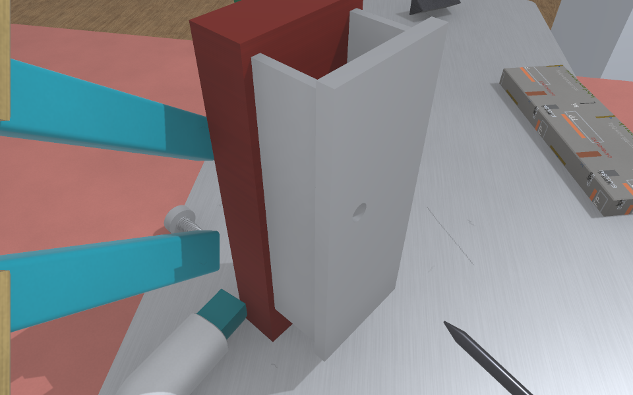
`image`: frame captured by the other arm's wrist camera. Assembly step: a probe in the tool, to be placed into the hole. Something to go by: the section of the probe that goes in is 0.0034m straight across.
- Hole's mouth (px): (359, 212)
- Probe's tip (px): (443, 321)
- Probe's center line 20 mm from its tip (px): (510, 383)
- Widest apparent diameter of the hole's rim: 22 px
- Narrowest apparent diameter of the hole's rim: 9 px
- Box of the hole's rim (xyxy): [352, 202, 366, 222]
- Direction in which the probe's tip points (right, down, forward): [-0.70, -0.65, 0.28]
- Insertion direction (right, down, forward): [-0.74, -0.47, 0.49]
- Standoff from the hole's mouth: 35 mm
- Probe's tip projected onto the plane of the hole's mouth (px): (336, 248)
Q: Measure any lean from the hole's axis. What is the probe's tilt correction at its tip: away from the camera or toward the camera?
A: The tip needs 13° away from the camera.
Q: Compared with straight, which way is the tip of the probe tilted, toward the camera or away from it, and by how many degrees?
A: Toward the camera, 13°
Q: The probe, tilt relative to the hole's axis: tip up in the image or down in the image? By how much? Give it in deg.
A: Up, 10°
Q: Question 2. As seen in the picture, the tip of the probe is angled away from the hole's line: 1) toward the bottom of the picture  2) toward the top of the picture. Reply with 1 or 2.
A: 2
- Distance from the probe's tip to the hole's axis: 12 mm
